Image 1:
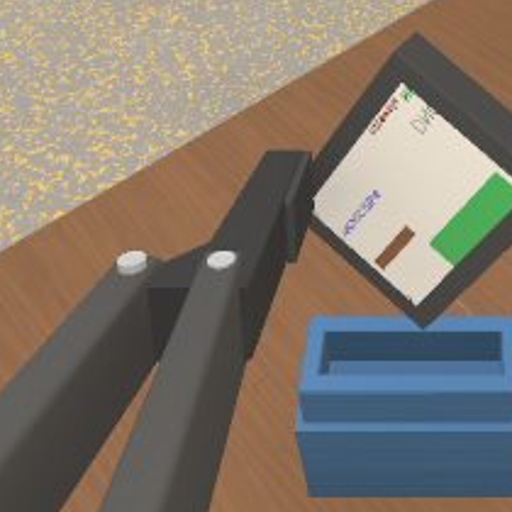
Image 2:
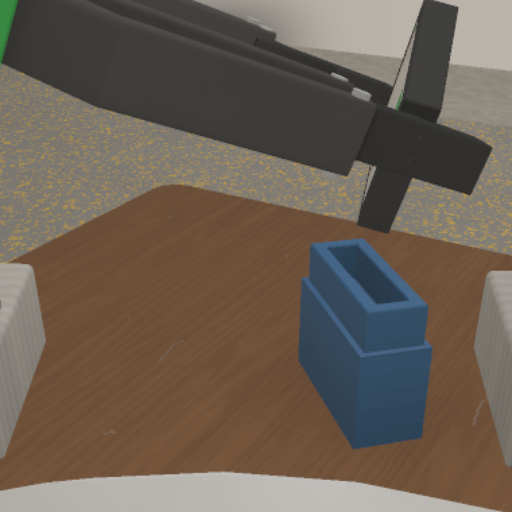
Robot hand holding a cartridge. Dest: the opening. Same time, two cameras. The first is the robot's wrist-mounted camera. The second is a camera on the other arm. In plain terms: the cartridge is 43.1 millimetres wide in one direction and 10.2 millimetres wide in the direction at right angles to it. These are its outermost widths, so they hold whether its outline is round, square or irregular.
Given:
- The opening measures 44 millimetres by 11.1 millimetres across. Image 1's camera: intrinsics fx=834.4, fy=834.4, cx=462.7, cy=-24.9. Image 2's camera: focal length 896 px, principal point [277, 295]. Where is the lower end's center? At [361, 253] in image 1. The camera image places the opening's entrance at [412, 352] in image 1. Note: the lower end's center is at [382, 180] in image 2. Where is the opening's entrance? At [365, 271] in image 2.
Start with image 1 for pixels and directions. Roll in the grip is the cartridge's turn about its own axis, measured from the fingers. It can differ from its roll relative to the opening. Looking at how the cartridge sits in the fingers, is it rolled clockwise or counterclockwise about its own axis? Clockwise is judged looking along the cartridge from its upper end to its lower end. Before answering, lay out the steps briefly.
Across its lower end, its midline runs from [294, 193] to [430, 314]
Square in the fingers, that would run from [278, 224] to [440, 281]
So it's rolled about 27° clockwise
=> Clockwise

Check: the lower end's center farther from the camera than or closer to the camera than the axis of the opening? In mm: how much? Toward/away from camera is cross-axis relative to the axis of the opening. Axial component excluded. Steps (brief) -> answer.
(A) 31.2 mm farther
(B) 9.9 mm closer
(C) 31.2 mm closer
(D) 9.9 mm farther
Image 1: lower end at [361, 253], opening at [412, 352]
Image 2: lower end at [382, 180], opening at [365, 271]
Let g be the gap along the axis, d the offset away from image 1's camera, and s the offset to the right in image 1
s ≈ -9.8 mm
In image 1 it looks 22.0 mm out along the axis: 0.52 g + 0.86 d + 0.04 s = 22.0
In image 2 it looks 30.1 mm out along the axis: 0.91 g + 0.23 d - 0.36 s = 30.1
Solving: g = 26.7 mm, d = 9.9 mm
=> D

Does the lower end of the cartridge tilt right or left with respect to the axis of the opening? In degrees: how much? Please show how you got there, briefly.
Lower end at [361, 253]
50 mm back along its center line: [473, 125]
If it were straight, that would be at [344, 95]
The difference has a component of 126.1 px right
At about 4.97 px/mm, that's 126.1 / 4.97 = 25.4 mm
Its upper end leans asin(25.4 / 50) = 31° that way, so its lower end points left
=> Left, 31 deg

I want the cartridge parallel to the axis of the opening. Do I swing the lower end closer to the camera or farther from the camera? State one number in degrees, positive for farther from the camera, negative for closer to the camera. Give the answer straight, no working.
-7

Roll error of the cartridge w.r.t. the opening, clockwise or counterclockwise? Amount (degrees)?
Clockwise, 27 deg

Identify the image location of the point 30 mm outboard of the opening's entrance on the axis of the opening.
[407, 276]

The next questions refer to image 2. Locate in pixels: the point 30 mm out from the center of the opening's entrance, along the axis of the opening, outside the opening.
[372, 184]

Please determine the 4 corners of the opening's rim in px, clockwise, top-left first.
[326, 246], [356, 243], [409, 300], [375, 304]

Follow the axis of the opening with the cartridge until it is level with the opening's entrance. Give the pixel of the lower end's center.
[376, 255]

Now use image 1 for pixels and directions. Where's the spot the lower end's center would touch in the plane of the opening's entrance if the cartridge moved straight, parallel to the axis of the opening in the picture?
[369, 320]

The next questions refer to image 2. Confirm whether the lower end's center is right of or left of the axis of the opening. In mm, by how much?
Right, 3.1 mm

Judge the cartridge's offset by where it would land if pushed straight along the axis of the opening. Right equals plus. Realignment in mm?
-3.1 mm

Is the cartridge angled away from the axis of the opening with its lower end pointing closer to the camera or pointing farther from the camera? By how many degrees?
Farther, 29 deg

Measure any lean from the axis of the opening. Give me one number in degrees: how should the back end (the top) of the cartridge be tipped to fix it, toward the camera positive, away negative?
-29°
